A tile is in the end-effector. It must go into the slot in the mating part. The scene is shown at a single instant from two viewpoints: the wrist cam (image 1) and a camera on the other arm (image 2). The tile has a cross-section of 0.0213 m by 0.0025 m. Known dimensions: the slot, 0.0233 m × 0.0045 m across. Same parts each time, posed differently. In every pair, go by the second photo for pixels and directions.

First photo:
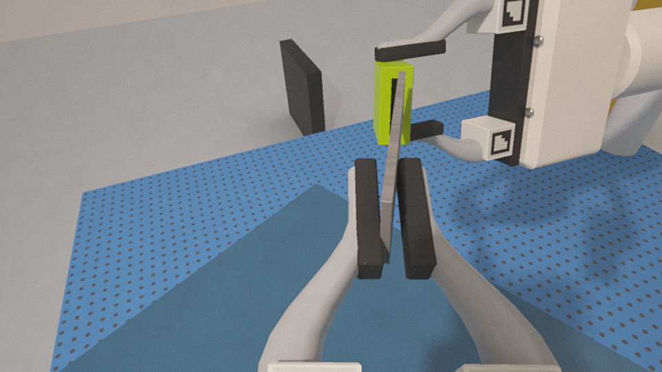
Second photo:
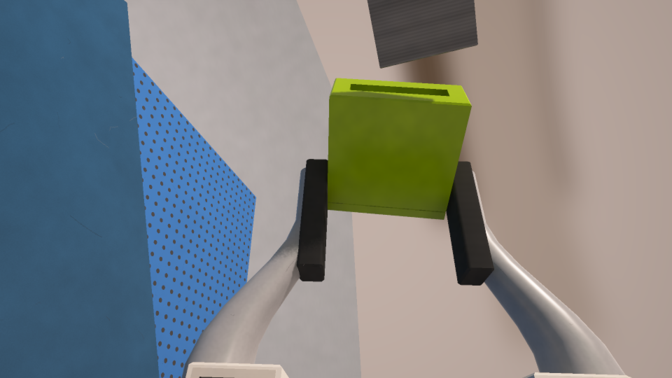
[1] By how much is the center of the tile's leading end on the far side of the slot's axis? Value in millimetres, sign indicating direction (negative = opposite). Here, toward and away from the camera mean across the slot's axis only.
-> -0.1
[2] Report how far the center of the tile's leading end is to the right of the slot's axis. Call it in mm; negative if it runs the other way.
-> 5.3
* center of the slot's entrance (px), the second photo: (398,89)
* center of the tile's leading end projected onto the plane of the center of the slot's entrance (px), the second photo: (421,92)
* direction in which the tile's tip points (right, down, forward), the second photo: [0.24, 0.89, 0.38]

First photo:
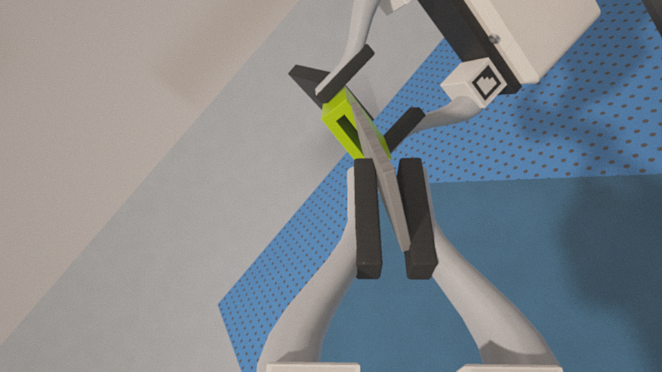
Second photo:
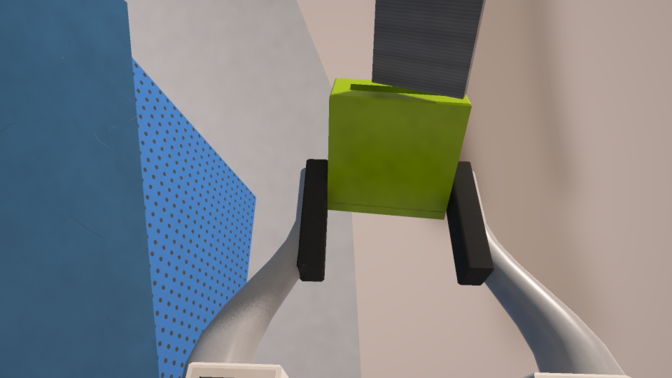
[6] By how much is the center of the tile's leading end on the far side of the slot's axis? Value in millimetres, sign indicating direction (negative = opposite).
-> -3.5
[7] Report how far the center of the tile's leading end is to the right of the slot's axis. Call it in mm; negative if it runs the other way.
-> 4.1
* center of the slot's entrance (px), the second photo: (398,89)
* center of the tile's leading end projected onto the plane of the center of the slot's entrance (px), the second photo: (415,96)
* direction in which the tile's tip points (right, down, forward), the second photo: [0.01, 0.79, 0.61]
